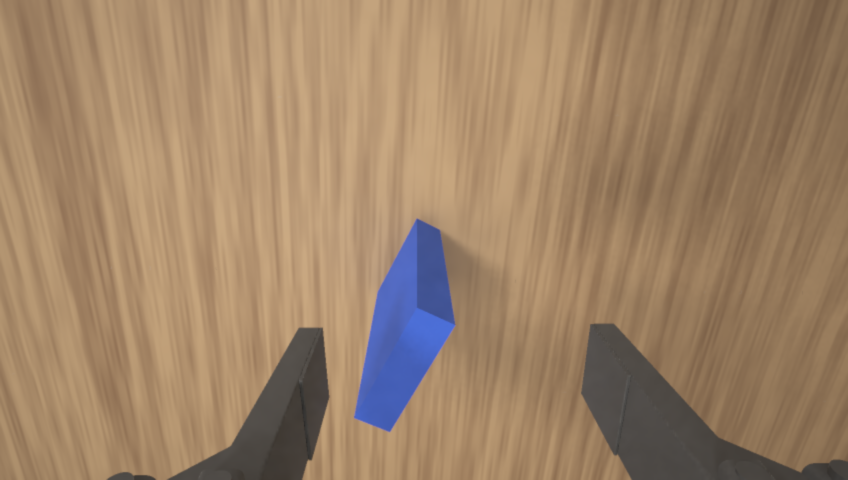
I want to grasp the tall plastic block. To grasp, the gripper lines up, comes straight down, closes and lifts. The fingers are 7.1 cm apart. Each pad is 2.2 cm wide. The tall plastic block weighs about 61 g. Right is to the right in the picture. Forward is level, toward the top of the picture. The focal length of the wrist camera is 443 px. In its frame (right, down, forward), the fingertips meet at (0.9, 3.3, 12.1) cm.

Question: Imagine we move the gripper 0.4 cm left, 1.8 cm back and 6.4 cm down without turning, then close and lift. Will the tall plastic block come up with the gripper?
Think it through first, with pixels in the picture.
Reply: Open fingertips: (348, 309) and (516, 307)
Their height above the table: 5.9 cm
Way in: clear.
The fingers overlap it by 4.1 cm from their tips.
Width at the pads: 2.9 cm
Once gripped, the pads press on it head-on.
Weight: about 61 g
Center of mass: (406, 304), 0.3 cm horizontally from the middle of where it's gripped
The pads can hold that.
Answer: Yes
